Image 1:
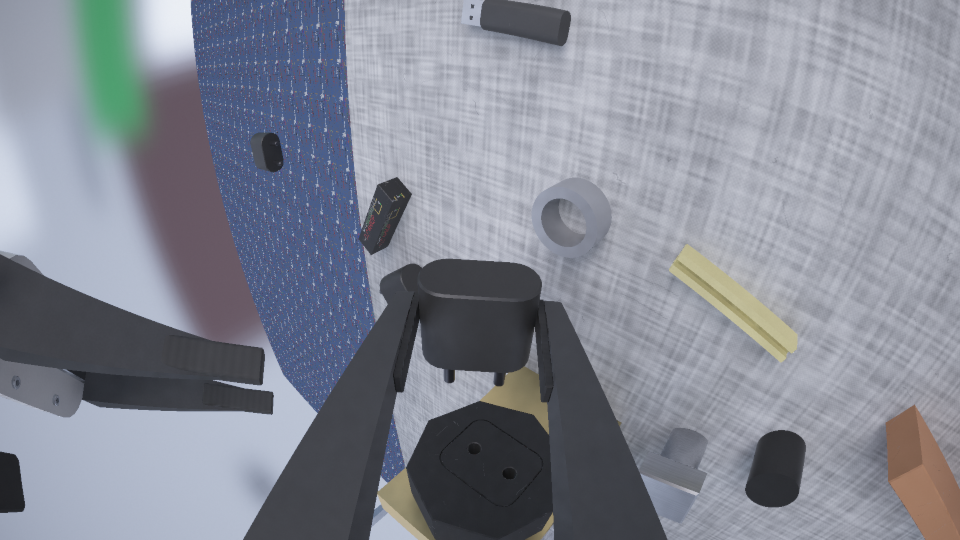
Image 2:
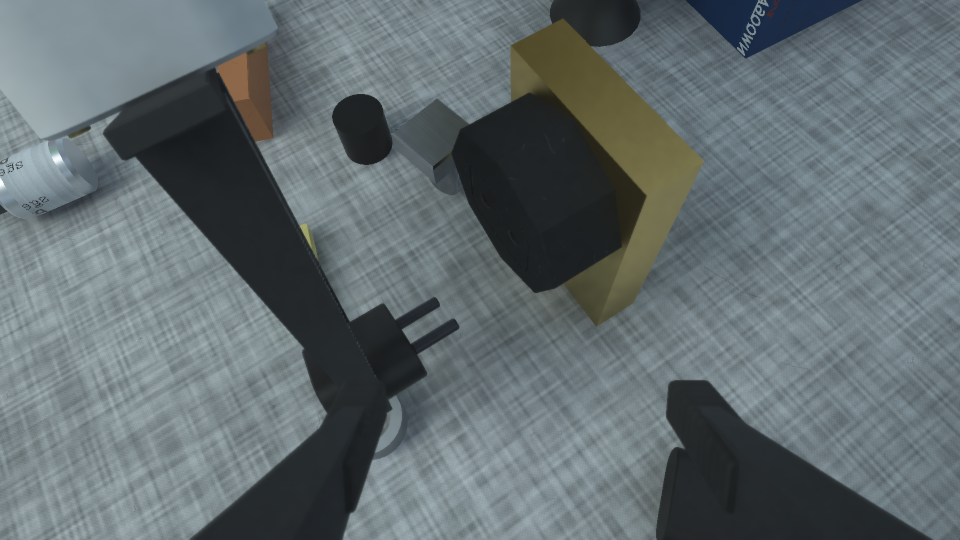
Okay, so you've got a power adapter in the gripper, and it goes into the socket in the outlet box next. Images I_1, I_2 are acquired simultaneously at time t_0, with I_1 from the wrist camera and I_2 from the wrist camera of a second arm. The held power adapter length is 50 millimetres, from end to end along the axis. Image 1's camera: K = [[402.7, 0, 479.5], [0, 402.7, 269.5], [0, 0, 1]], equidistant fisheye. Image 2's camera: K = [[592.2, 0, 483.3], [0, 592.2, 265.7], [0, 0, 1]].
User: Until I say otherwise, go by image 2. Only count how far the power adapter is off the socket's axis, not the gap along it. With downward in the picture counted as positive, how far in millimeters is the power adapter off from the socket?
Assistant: +19 mm
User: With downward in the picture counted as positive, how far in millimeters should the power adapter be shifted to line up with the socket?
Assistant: -19 mm
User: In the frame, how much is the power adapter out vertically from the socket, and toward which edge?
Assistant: 19 mm, toward the bottom edge
